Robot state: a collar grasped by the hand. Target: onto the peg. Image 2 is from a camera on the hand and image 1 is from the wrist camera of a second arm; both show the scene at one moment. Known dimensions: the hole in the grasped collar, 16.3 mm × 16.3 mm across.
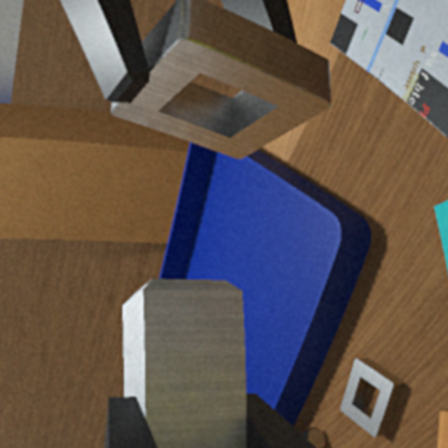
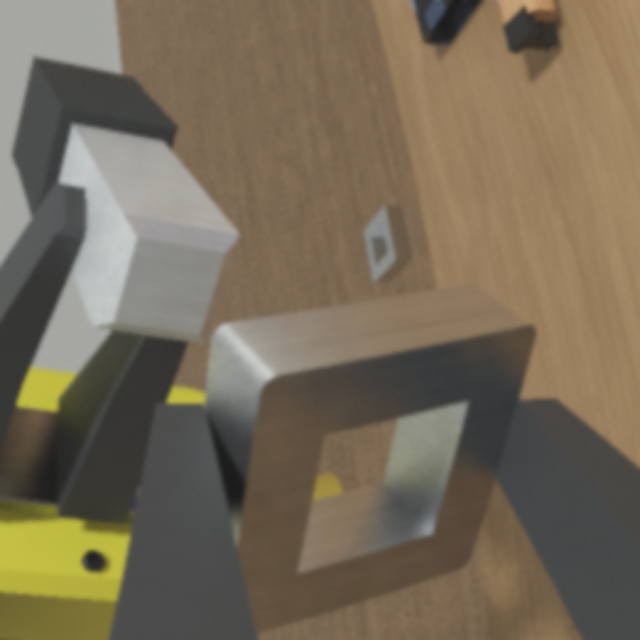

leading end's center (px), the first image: x=216, y=108
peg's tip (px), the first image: x=178, y=286
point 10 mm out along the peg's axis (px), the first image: x=175, y=227
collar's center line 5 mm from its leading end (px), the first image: x=217, y=85
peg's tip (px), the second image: x=169, y=287
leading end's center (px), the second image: x=333, y=435
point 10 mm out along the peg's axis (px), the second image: x=188, y=322
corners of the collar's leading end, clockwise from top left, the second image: x=210, y=324, x=479, y=280, x=421, y=517, x=182, y=582
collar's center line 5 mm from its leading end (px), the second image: x=359, y=463
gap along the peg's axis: 3.31 cm
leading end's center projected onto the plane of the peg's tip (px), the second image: x=240, y=298
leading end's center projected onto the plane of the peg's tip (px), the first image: x=234, y=287
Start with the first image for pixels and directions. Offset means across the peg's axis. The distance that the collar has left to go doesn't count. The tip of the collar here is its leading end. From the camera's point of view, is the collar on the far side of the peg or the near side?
The far side
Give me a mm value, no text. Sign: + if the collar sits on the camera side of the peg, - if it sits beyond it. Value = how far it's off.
-3.3
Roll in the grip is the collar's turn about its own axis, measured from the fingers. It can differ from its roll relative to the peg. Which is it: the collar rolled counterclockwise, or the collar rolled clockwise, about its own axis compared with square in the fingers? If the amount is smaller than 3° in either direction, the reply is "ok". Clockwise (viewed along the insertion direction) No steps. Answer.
ok
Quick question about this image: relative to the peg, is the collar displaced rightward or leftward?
It's displaced rightward.
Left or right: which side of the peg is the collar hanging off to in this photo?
right
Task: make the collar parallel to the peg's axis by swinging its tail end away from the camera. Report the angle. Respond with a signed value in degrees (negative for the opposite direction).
-4
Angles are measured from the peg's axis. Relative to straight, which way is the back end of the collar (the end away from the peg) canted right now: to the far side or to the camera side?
Far side
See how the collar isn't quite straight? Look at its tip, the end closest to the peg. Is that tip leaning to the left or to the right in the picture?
Left
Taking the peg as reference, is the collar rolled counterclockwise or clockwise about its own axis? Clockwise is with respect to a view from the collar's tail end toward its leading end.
counterclockwise
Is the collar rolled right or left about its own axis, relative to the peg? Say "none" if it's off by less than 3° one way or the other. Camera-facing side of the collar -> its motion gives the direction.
right
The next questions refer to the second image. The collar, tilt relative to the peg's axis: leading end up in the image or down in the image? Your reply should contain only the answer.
up
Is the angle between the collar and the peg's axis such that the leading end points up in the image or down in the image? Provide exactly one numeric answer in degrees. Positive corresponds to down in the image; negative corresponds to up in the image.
-2
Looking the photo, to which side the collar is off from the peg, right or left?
Right
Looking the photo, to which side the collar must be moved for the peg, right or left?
Left
